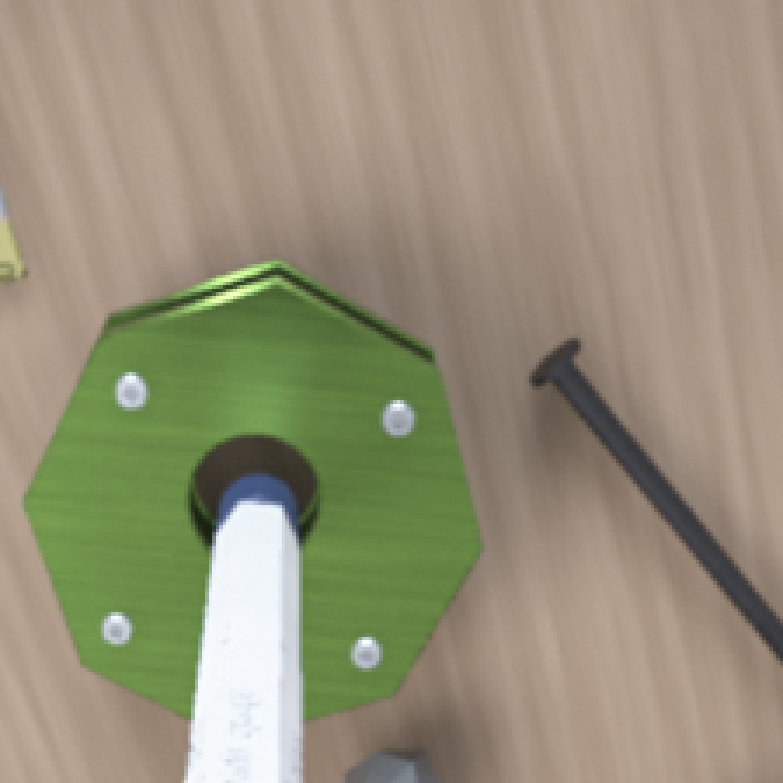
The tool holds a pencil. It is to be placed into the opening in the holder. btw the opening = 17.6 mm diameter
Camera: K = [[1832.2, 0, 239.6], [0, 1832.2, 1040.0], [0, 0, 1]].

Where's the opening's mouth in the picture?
[254, 502]
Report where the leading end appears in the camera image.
[258, 512]
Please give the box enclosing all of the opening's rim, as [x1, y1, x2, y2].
[189, 435, 319, 567]
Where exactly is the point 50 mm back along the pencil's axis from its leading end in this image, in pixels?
[252, 638]
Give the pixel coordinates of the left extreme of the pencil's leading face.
[226, 510]
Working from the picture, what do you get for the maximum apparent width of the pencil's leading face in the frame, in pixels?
64 px
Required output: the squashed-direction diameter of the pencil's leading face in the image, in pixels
63 px
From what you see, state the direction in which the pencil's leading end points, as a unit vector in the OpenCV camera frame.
[0.02, -0.52, 0.85]
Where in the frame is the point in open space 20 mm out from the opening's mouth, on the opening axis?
[251, 546]
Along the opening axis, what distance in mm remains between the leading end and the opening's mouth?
3 mm
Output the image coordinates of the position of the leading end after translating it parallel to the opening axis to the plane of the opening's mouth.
[259, 507]
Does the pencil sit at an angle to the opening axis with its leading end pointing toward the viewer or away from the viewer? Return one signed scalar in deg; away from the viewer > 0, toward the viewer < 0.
0
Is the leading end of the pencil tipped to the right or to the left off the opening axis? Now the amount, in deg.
0 degrees
